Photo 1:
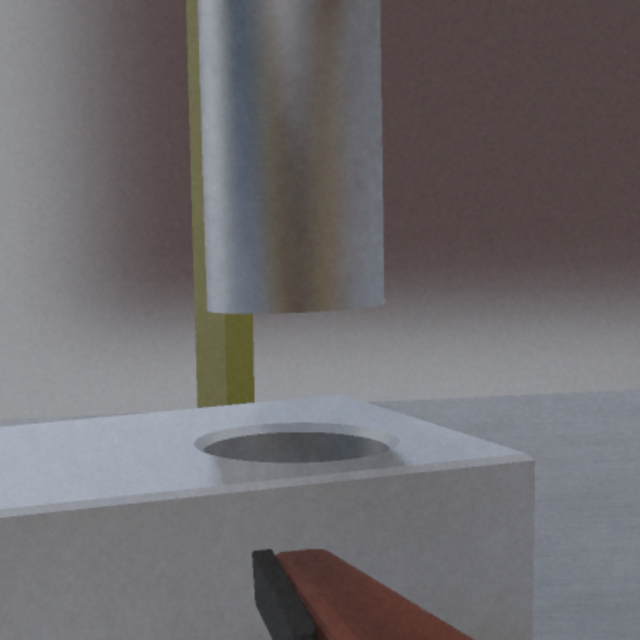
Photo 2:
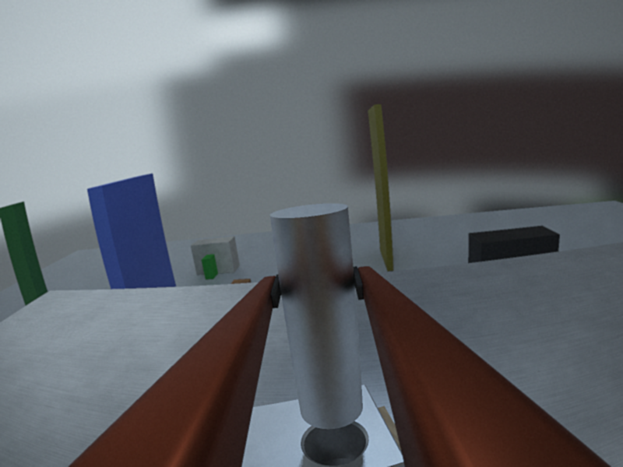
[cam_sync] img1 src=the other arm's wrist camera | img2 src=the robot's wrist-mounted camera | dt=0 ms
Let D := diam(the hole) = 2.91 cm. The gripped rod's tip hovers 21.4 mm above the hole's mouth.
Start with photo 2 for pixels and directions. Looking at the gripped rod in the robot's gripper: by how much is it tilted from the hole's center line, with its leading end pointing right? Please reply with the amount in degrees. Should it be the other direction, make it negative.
0
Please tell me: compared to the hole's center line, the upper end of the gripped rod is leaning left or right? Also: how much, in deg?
0°
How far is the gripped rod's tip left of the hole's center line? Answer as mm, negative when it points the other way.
0
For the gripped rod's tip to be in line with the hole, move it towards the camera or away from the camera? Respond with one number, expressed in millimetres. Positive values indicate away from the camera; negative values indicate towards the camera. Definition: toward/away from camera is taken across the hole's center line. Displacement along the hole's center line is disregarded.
0
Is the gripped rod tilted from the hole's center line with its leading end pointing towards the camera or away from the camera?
Towards
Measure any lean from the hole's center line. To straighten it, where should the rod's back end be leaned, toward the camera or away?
It should be leaned toward the camera.
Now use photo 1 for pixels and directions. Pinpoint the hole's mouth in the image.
(295, 441)
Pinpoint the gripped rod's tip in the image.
(294, 306)
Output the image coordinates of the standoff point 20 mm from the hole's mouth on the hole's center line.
(293, 316)
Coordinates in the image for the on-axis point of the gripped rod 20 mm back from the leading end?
(291, 177)
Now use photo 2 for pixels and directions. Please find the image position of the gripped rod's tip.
(331, 408)
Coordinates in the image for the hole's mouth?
(334, 440)
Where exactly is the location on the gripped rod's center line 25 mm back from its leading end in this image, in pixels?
(326, 361)
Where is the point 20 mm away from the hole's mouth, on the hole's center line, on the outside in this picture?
(331, 411)
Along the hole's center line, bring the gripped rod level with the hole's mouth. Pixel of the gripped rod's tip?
(335, 439)
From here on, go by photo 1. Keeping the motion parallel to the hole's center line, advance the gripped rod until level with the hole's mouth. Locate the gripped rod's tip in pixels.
(296, 440)
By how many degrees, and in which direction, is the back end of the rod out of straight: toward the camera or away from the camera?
2°, away from the camera
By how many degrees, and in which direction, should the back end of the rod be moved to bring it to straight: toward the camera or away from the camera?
2°, toward the camera
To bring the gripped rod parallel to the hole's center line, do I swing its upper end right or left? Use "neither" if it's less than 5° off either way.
neither
